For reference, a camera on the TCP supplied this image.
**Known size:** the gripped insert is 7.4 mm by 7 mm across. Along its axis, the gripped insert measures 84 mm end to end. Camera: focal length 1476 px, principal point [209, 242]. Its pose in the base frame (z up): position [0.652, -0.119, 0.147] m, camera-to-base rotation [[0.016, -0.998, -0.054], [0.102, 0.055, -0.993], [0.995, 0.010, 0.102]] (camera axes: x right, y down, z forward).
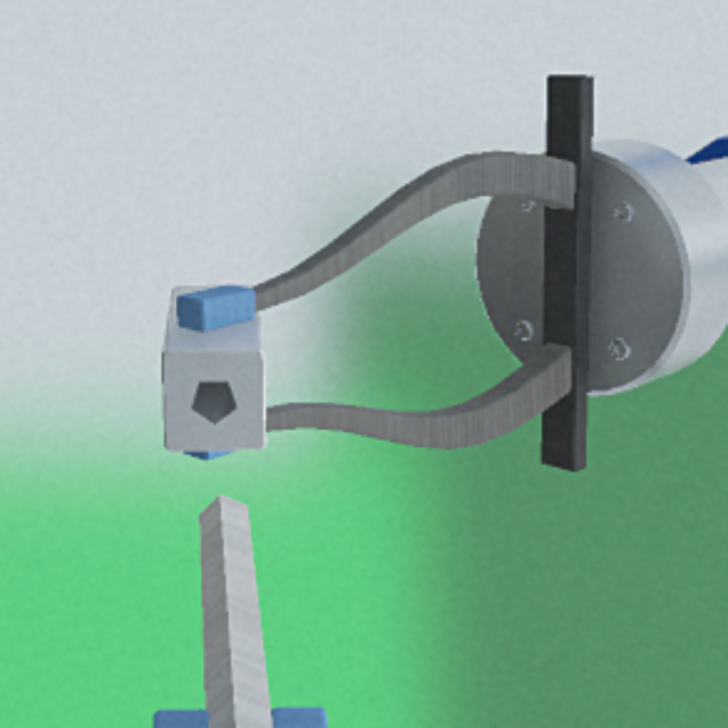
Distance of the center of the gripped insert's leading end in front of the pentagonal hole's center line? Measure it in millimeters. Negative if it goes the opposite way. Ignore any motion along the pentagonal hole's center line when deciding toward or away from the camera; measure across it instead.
-3.0
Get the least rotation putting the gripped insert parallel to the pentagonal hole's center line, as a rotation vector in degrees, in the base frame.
[-2, 0, -2]
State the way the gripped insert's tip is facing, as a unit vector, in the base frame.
[0.16, -0.98, 0.08]
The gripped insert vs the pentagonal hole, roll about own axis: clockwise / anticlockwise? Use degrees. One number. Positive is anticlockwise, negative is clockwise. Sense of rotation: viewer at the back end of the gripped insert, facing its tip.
-27
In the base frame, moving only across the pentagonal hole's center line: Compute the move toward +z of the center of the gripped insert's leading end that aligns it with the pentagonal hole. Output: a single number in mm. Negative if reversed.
-1.9
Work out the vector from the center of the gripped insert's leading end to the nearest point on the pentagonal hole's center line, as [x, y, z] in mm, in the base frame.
[3.0, 0.2, -1.9]
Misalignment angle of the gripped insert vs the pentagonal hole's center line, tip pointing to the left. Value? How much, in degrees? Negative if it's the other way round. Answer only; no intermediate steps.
2
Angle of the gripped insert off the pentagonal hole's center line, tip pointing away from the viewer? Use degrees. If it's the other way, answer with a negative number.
-2
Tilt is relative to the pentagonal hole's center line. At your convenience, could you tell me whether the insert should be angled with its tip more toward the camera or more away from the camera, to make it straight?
Away
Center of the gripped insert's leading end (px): [224, 517]
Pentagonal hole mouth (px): [214, 401]
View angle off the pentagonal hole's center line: 17°
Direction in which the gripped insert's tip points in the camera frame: [-0.02, -0.21, 0.98]
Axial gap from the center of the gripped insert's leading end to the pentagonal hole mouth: 50.4 mm
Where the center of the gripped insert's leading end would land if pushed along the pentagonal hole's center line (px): [224, 416]
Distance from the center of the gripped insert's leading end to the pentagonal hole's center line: 3.5 mm
